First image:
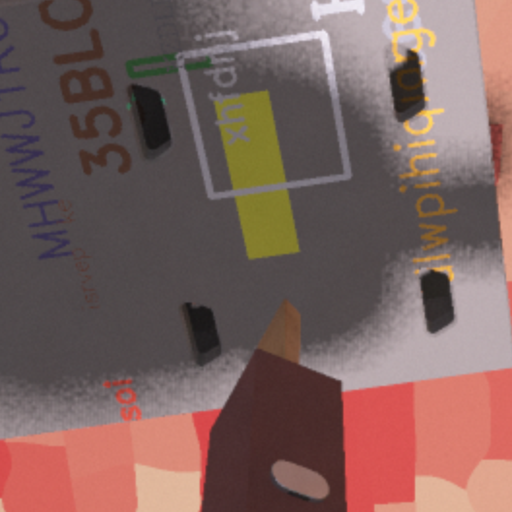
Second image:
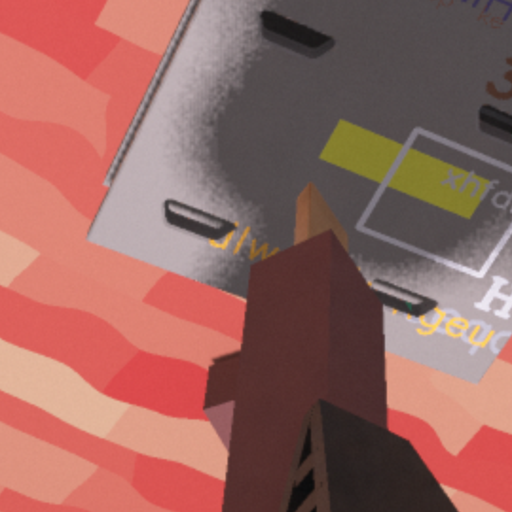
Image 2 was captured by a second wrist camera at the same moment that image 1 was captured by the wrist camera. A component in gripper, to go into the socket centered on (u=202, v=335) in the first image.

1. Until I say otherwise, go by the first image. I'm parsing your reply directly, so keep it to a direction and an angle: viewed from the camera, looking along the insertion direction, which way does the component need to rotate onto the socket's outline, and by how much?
counterclockwise 35°
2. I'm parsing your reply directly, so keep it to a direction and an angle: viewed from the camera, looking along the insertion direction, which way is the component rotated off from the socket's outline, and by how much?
clockwise 35°
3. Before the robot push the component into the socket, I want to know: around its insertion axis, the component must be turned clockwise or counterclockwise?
Counterclockwise
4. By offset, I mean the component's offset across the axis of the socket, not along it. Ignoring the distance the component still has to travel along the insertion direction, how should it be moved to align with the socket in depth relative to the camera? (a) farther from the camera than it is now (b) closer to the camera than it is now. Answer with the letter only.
a
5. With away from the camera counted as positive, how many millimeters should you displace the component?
16.0 mm
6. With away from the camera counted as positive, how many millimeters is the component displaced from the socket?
-16.0 mm
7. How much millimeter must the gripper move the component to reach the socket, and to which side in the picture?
11.7 mm to the left
